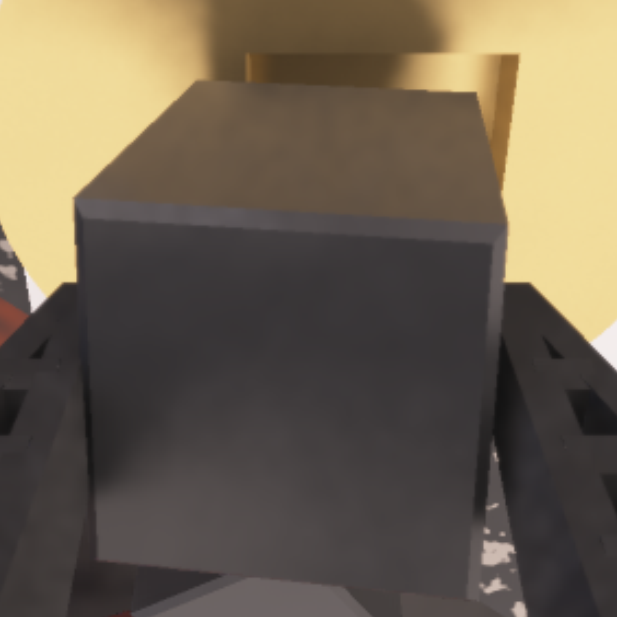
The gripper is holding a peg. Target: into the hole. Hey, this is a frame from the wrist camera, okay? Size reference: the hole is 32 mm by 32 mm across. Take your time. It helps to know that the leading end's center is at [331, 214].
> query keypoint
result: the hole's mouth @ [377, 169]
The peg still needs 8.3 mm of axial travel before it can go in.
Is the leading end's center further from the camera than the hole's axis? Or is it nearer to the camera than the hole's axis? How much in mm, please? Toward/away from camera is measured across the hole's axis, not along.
0 mm

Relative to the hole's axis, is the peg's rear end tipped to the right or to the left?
Left

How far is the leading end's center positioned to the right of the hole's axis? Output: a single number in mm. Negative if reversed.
-6

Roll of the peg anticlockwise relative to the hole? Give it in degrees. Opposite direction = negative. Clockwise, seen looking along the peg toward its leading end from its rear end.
0

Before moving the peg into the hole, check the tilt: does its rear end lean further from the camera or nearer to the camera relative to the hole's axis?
Nearer

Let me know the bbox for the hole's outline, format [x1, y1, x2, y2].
[245, 53, 520, 270]

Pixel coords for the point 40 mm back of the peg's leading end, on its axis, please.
[284, 397]

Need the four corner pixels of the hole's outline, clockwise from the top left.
[245, 53], [520, 53], [492, 270], [252, 270]

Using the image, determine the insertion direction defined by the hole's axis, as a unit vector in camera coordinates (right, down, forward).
[0.00, -0.49, 0.87]

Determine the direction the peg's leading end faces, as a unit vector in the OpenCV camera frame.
[0.13, -0.25, 0.96]

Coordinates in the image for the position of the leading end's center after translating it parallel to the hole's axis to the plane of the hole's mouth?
[329, 176]
